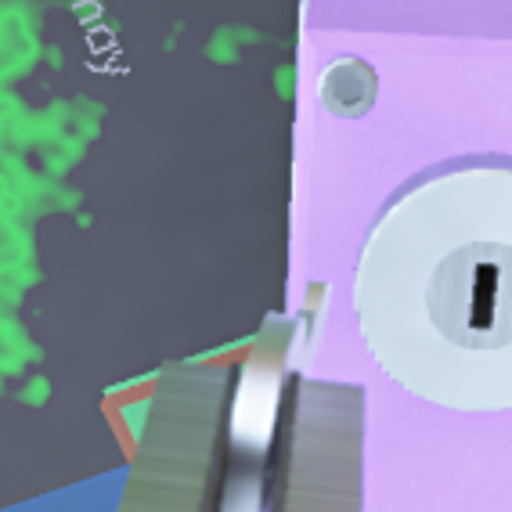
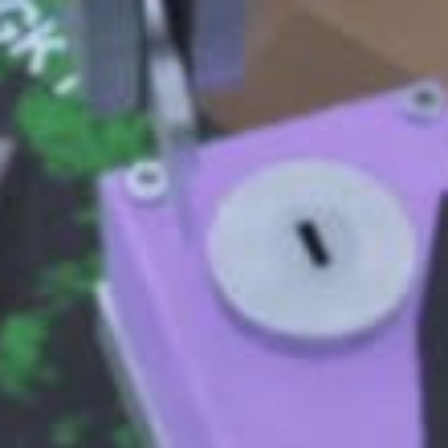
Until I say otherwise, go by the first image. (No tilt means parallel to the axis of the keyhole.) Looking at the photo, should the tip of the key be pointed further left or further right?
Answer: It should be pointed further left.
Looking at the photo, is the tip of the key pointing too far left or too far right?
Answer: It's pointing too far right.
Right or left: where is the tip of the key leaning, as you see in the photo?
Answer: right
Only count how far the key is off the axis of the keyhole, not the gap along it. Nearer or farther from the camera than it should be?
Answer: nearer
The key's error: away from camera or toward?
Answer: Toward the camera.
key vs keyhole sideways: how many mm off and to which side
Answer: 18.1 mm, left
